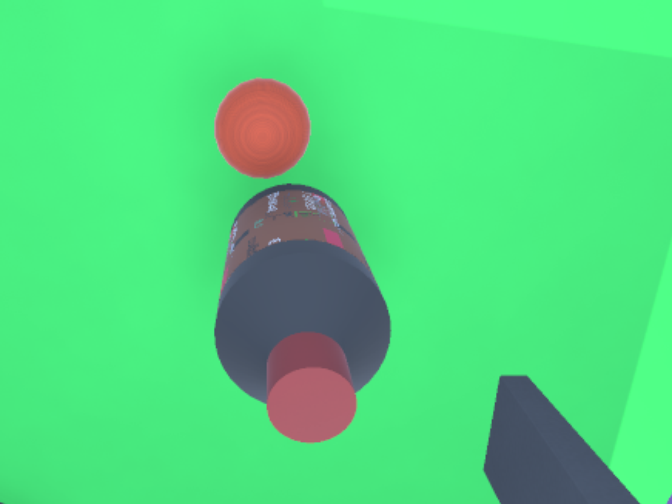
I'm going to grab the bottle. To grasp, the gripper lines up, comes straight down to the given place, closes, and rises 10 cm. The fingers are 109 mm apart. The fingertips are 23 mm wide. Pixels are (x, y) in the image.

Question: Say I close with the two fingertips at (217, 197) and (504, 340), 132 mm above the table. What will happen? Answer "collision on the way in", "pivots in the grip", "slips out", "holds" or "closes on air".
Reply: closes on air
